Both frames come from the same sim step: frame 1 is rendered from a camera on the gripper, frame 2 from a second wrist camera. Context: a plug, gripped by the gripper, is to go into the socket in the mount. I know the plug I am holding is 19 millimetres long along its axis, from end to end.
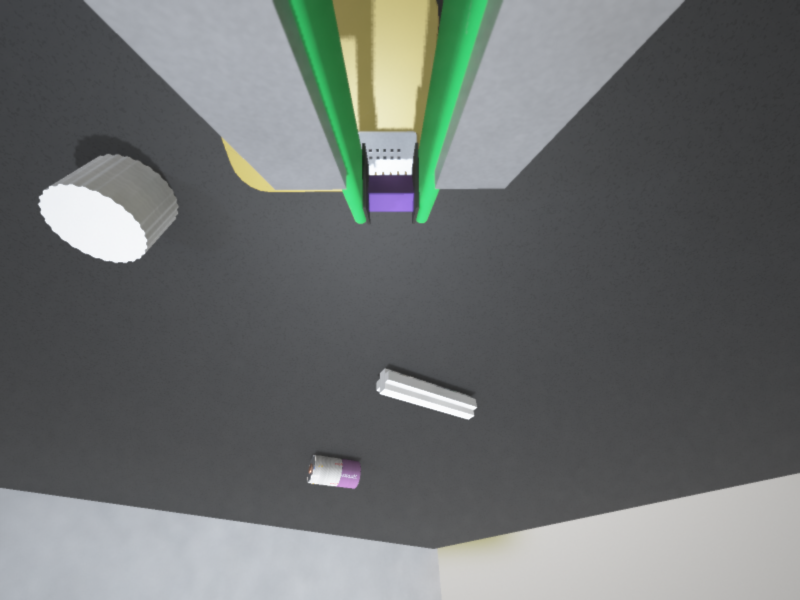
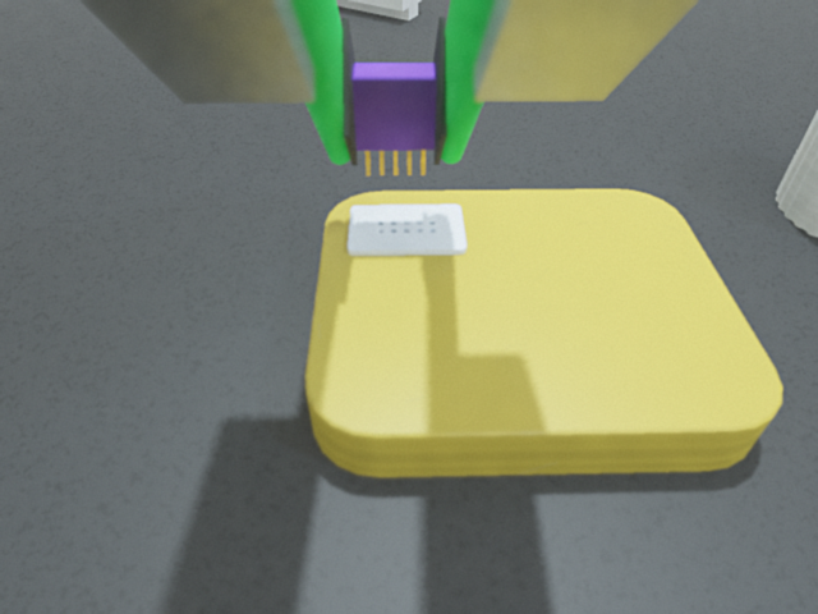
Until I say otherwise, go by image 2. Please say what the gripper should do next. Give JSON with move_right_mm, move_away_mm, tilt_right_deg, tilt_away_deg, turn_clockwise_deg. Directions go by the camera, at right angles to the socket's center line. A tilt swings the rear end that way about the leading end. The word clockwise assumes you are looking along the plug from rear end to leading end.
{"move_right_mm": 2.0, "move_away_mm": -3.3, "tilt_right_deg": 0, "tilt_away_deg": 0, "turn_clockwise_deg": 0}
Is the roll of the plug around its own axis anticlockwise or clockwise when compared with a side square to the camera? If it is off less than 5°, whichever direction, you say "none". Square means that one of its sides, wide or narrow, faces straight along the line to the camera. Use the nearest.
none
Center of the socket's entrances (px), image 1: x=384, y=154
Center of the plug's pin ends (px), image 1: x=390, y=176
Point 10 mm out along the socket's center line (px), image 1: x=384, y=165
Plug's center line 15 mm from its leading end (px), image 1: x=390, y=196
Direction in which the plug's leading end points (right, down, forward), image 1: [-0.02, -0.70, 0.71]
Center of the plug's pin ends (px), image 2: x=395, y=170
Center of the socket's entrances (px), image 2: x=406, y=226
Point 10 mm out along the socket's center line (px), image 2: x=406, y=182
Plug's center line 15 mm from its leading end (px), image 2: x=394, y=92
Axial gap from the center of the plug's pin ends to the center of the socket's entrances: 10.5 mm
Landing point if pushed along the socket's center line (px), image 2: x=396, y=216
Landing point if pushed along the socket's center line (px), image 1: x=390, y=163
